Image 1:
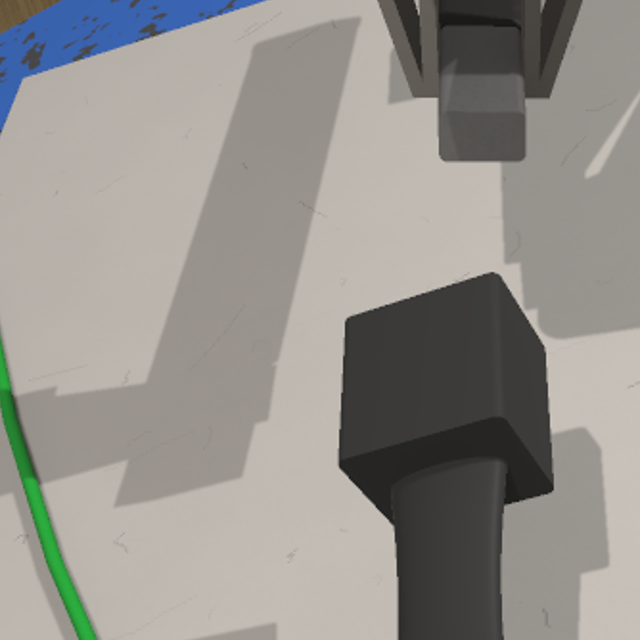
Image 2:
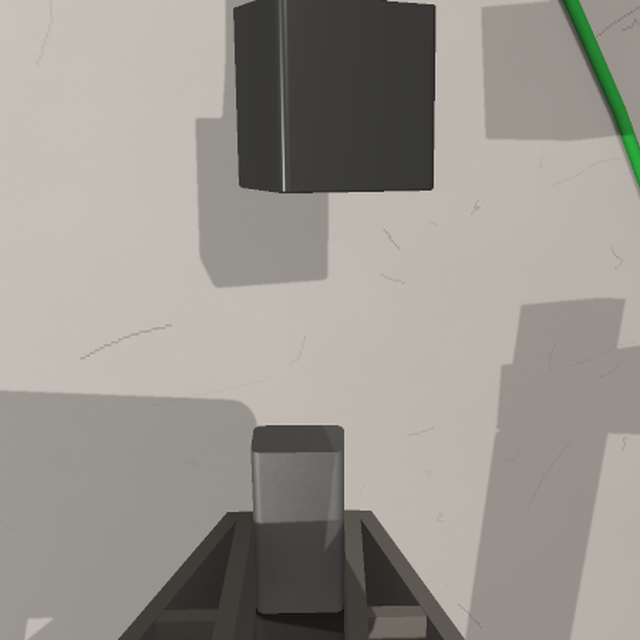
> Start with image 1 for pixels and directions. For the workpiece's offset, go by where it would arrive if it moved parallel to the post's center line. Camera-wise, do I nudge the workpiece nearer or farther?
nearer
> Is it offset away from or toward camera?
Away
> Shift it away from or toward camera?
Toward
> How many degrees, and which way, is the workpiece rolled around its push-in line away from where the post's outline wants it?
23° counterclockwise.
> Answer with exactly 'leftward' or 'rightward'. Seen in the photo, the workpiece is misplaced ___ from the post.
leftward
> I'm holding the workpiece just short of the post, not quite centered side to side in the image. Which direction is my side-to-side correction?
Rightward.
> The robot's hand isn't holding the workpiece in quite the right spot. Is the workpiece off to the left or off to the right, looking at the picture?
It's off to the left.
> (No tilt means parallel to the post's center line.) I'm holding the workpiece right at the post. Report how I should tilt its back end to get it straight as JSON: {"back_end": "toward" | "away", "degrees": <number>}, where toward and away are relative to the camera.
{"back_end": "toward", "degrees": 10}
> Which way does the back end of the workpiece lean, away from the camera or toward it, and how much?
Away from the camera, 10 degrees.
